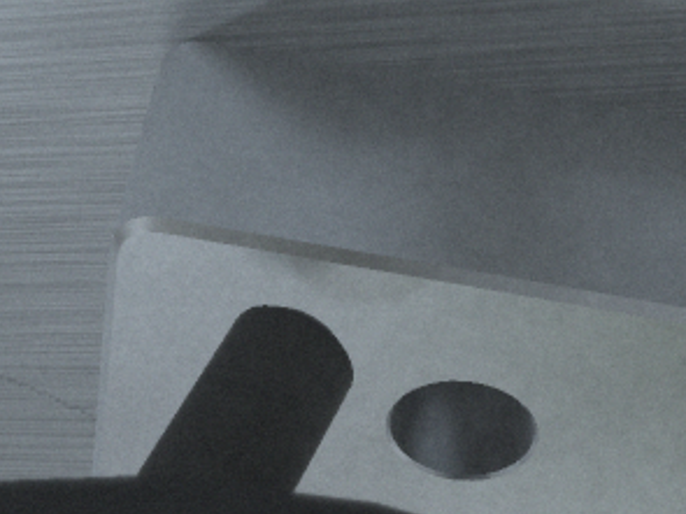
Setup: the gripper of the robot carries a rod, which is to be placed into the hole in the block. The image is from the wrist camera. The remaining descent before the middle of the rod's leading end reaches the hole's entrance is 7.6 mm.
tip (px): [298, 343]
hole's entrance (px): [461, 432]
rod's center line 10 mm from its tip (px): [247, 429]
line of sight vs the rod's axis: 52.0°
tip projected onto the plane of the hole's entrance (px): [306, 279]
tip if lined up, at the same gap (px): [460, 498]
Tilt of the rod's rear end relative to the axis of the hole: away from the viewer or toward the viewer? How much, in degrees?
1.9° away
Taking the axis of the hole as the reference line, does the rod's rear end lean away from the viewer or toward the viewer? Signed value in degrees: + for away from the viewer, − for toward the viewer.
1.9
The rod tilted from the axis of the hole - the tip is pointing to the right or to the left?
right
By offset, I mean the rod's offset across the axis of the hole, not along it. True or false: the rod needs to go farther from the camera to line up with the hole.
True
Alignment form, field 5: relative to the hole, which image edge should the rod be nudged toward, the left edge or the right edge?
Right edge
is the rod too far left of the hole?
yes
